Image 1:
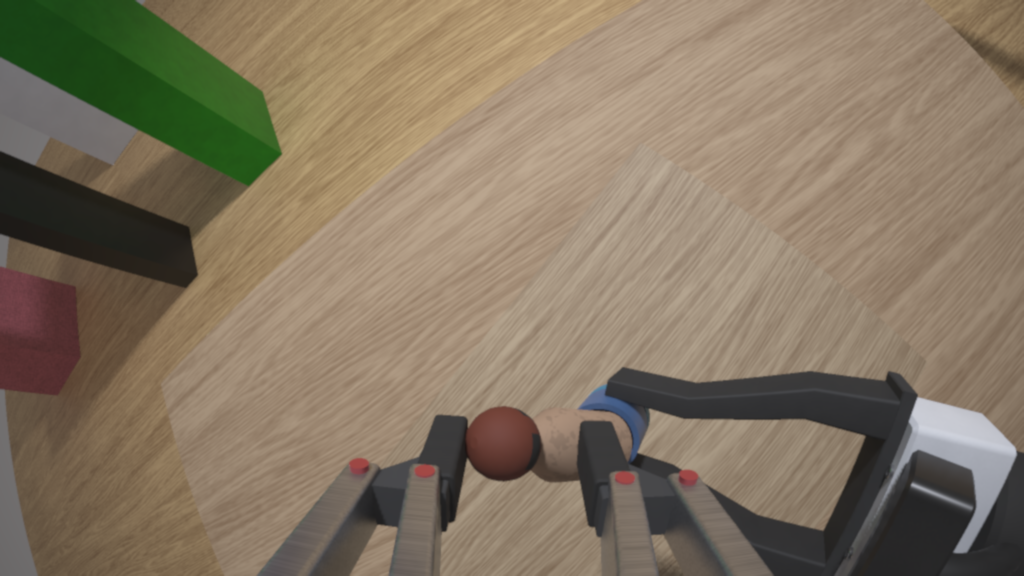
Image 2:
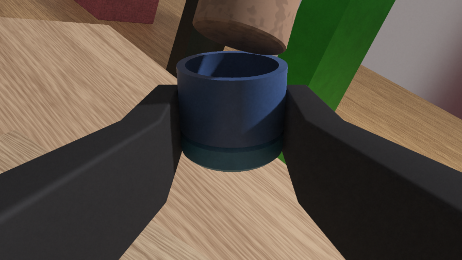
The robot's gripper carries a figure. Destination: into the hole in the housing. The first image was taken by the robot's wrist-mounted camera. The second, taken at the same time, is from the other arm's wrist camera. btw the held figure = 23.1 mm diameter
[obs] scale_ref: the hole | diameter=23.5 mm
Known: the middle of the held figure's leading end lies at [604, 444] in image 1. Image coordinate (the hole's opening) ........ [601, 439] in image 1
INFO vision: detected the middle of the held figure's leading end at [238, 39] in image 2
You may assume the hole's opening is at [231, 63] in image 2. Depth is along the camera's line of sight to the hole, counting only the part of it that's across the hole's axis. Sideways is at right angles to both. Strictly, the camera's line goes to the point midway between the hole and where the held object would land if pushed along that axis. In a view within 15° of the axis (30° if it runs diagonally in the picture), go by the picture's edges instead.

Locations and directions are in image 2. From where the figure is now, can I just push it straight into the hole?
Not yet. Swing the figure's back end 16° to the left and 26° nearer to the camera, pivoting on its leading end. Shift the figure 1.6 mm to the left and 2.4 mm further from the camera. Then slide it straight in.
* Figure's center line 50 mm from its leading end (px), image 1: [496, 443]
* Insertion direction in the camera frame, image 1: [0.44, -0.13, 0.89]
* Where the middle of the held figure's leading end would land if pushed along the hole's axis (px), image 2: [238, 66]
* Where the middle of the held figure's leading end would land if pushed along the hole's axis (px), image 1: [608, 437]
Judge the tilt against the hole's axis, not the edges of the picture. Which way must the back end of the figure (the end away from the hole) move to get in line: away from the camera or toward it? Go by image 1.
Away from the camera
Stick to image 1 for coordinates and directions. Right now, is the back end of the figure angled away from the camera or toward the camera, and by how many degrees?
Toward the camera, 9 degrees
